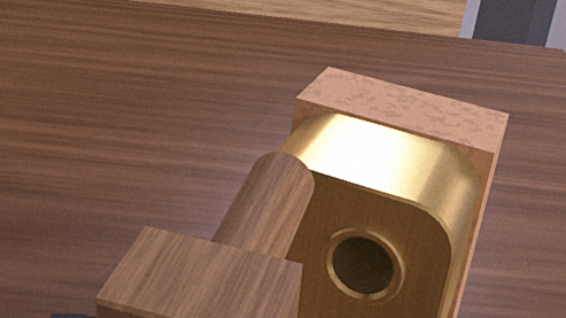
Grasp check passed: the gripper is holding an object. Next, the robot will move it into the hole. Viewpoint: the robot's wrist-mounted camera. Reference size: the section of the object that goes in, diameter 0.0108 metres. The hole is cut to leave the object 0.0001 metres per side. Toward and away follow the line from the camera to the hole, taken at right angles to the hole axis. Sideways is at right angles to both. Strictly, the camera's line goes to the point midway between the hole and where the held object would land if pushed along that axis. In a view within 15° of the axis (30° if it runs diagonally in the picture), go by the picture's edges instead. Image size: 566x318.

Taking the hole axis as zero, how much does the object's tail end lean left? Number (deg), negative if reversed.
-8
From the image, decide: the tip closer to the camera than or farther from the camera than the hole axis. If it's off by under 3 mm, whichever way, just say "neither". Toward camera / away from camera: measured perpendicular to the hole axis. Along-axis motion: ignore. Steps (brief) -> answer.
Tip at (283, 178), hole at (361, 268)
Gap along the axis ≈ 7.6 mm
Pushed straight in, it lands at (298, 160)
Its miss has a component of 51.0 px closer to the camera
Scale that way ≈ 4.89 px/mm
Offset = 51.0 / 4.89 = 10.4 mm
Final answer: Closer
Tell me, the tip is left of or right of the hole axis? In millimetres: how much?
Left, 19.2 mm
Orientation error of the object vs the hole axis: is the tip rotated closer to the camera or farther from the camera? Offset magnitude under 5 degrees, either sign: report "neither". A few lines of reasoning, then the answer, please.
Tip at (283, 178)
30 mm back along its center line: (226, 293)
If it were straight, that would be at (206, 267)
The difference has a component of 10.6 px farther from the camera
At about 5.8 px/mm, that's 10.6 / 5.8 = 1.8 mm
Its tail end leans asin(1.8 / 30) = 3° that way, so its tip points closer to the camera
Final answer: neither
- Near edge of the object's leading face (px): (296, 158)
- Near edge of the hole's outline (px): (377, 246)
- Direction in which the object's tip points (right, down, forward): [0.31, -0.41, 0.86]
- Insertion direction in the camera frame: [0.40, -0.29, 0.87]
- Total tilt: 9 degrees
